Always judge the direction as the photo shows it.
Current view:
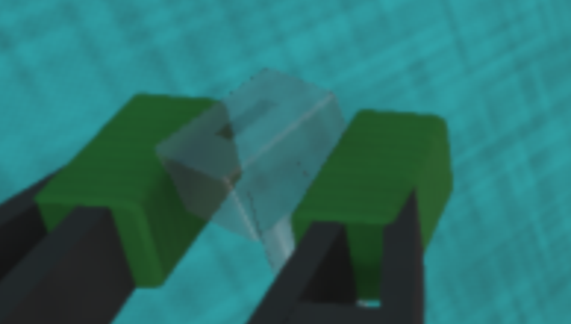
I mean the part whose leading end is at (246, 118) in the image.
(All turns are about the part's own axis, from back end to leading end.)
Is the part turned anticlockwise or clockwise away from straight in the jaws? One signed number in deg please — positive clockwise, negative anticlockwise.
+25.1

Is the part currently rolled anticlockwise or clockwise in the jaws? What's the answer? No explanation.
clockwise
